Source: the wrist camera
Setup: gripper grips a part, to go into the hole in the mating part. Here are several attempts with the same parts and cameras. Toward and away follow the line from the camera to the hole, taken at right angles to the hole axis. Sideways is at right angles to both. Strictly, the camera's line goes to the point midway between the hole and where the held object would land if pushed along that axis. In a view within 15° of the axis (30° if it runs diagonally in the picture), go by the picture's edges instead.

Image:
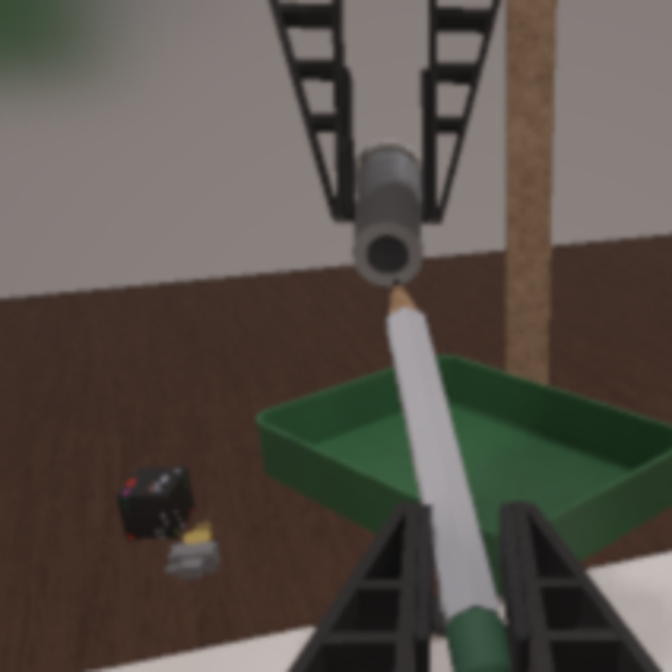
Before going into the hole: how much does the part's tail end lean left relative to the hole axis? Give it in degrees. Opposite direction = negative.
-6
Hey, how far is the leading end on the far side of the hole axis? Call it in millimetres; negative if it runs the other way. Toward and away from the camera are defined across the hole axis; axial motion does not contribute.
1.5
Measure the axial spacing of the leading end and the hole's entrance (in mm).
7.6

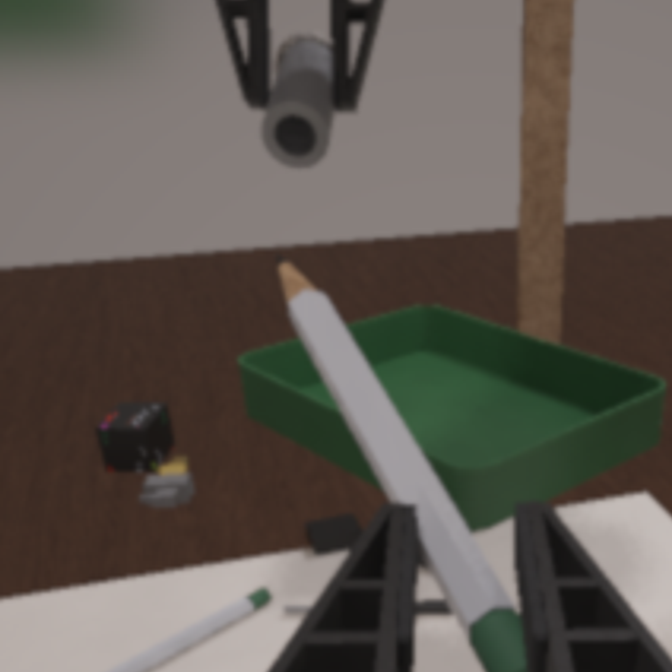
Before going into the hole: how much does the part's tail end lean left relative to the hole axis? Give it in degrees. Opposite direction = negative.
-22
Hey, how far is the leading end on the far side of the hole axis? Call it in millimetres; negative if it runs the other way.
5.9
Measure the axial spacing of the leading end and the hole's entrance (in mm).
41.6

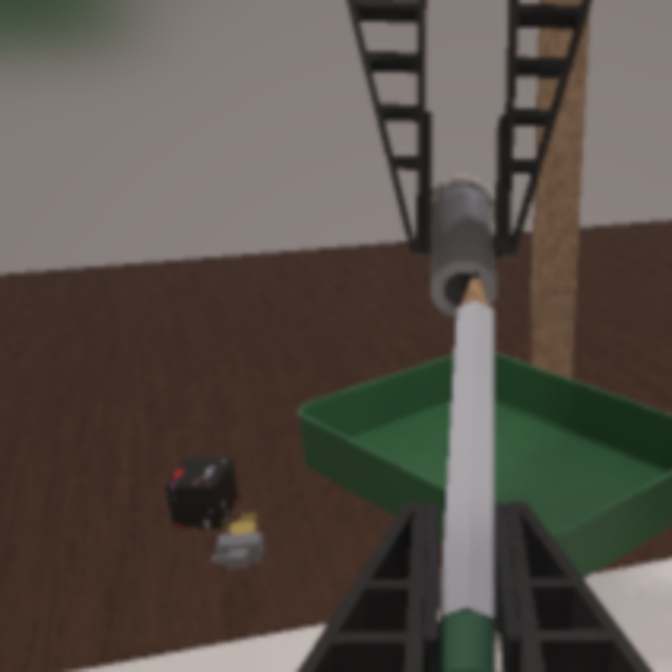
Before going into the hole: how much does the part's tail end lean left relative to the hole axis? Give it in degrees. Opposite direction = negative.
2
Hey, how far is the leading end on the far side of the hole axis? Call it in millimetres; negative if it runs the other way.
-11.8
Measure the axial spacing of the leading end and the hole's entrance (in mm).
11.2

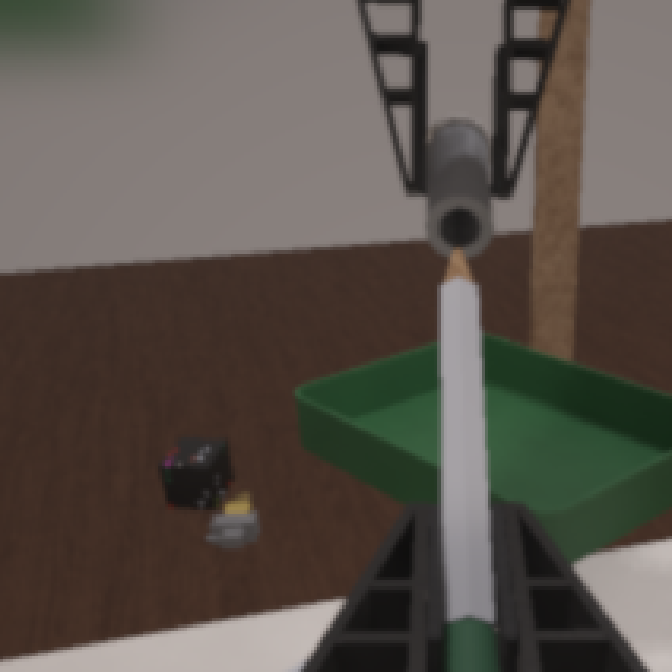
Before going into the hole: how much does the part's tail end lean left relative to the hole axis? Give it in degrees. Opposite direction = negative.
0
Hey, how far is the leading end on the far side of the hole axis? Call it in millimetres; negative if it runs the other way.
-5.0
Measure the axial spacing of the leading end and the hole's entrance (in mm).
14.6

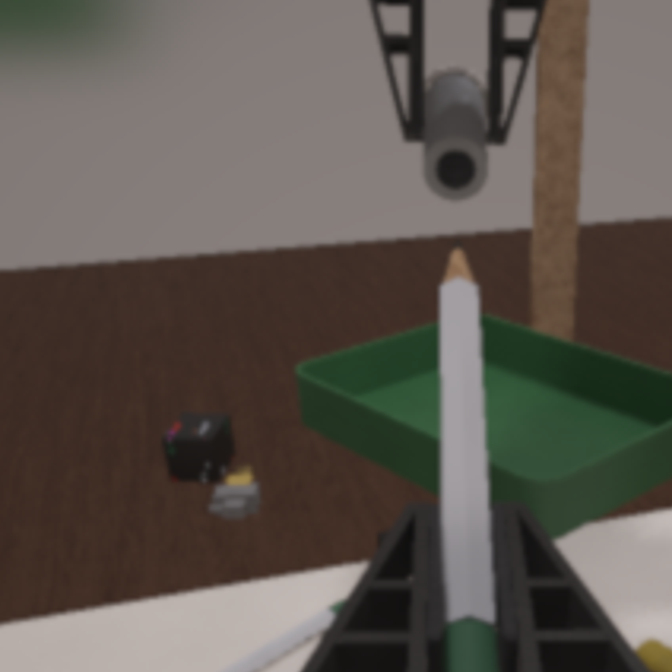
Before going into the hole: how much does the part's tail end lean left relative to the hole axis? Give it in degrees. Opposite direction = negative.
0
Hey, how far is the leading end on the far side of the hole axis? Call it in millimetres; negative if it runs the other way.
0.0
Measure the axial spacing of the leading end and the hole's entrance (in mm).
32.6

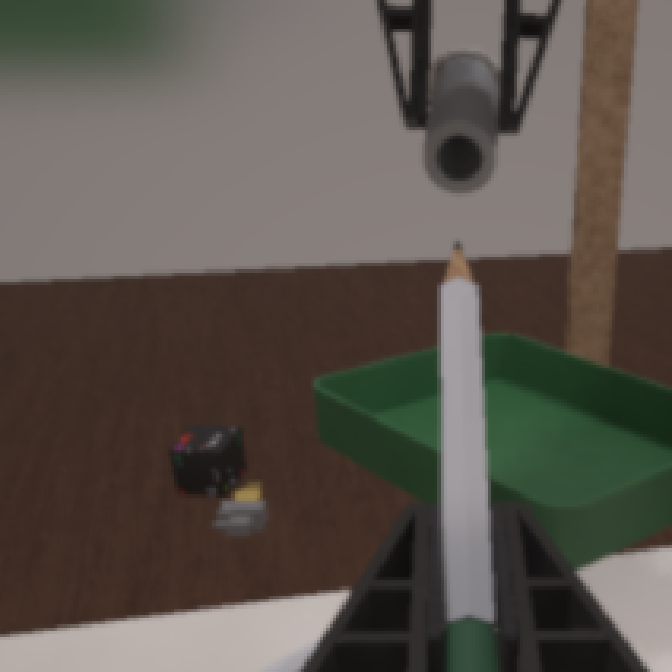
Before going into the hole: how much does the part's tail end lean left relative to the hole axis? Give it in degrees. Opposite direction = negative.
-3
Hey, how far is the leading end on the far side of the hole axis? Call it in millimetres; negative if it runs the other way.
13.4
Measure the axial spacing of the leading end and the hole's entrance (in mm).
10.8

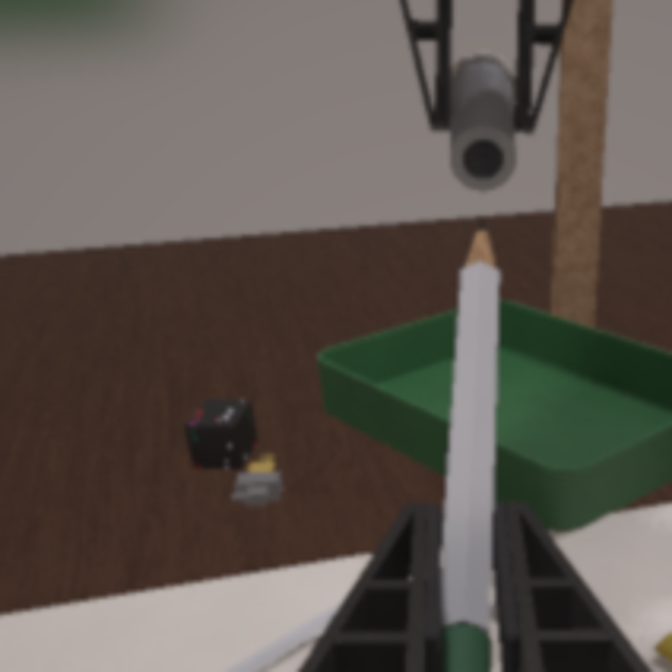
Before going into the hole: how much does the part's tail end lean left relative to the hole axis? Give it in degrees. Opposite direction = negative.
2
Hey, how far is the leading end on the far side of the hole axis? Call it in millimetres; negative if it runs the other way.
-1.8
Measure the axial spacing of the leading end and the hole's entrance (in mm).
30.7
